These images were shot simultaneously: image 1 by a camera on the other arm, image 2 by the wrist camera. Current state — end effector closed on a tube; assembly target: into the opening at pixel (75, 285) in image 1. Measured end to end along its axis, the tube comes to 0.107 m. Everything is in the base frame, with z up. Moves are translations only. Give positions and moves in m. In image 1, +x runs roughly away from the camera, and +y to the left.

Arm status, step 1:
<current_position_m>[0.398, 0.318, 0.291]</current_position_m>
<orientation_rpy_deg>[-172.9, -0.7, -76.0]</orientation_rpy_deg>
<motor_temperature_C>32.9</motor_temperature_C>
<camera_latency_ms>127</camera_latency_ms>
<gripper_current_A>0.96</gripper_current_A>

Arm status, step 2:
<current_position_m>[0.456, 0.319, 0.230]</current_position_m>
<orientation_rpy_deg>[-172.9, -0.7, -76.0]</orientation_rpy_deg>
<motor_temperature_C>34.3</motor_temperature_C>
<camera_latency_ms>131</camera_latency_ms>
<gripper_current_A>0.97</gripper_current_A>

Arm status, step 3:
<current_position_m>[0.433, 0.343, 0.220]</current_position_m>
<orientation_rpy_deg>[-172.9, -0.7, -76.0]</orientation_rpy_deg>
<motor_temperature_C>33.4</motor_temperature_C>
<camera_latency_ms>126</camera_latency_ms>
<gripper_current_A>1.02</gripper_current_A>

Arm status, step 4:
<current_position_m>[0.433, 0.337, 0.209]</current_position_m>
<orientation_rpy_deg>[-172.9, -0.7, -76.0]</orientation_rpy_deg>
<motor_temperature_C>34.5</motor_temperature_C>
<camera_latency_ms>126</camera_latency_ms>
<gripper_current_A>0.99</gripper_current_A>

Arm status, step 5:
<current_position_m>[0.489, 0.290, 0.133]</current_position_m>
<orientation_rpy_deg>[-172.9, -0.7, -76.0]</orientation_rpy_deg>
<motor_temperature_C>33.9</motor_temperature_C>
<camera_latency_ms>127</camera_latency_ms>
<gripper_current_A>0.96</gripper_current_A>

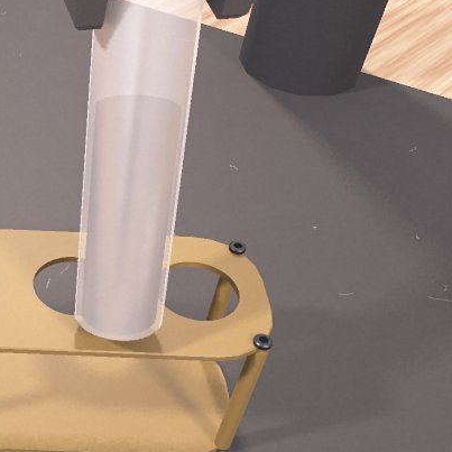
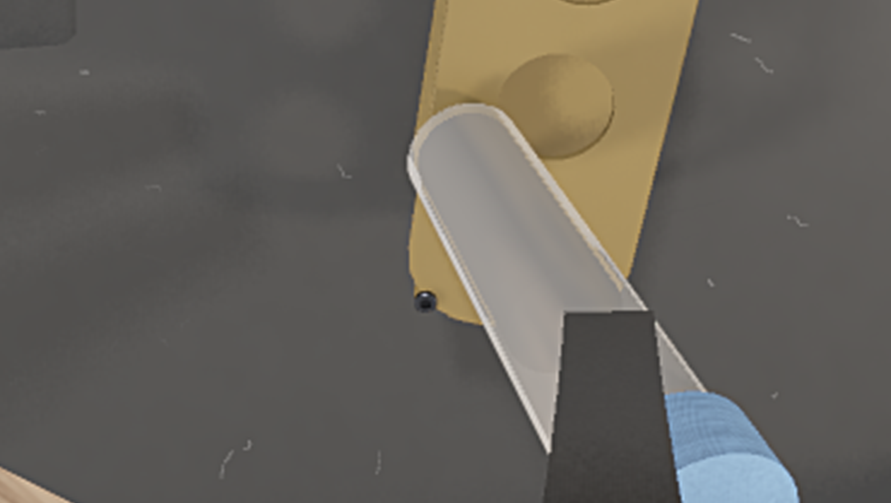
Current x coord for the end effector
0.489

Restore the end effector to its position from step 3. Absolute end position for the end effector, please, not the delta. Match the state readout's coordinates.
[0.433, 0.343, 0.220]

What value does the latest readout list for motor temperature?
33.9 C

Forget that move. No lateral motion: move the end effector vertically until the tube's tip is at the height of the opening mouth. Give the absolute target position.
[0.489, 0.290, 0.128]
